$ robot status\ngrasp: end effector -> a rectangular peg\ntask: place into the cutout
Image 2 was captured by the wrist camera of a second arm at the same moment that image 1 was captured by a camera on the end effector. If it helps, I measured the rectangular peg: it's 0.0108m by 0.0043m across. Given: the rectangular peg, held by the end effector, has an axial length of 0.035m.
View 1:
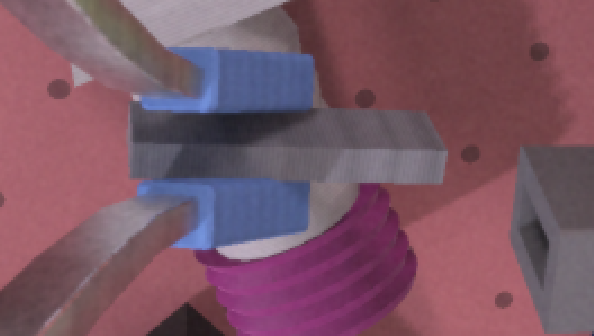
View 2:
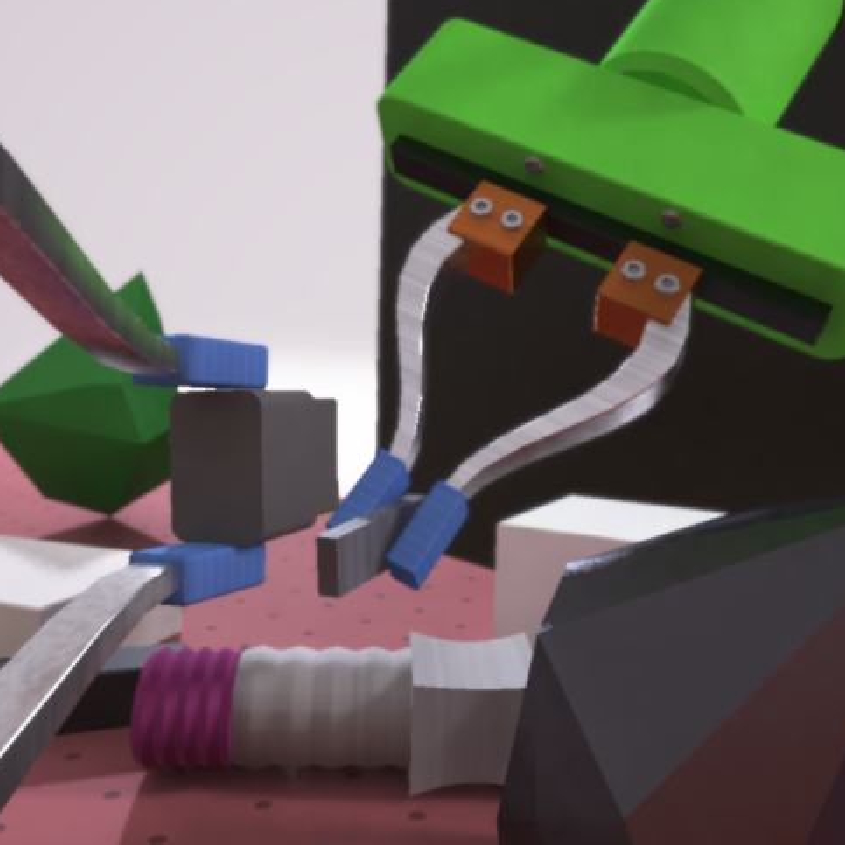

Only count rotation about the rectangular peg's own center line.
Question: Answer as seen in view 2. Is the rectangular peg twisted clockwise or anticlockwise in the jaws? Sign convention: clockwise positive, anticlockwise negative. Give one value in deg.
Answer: -23
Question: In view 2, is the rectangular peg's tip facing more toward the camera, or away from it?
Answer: toward
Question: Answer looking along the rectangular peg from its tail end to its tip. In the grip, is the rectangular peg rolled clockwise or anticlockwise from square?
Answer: clockwise
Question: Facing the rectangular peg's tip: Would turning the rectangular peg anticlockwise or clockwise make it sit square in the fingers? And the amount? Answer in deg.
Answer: clockwise, 23°
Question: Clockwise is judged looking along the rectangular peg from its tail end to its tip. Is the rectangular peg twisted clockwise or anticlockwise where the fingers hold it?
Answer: clockwise
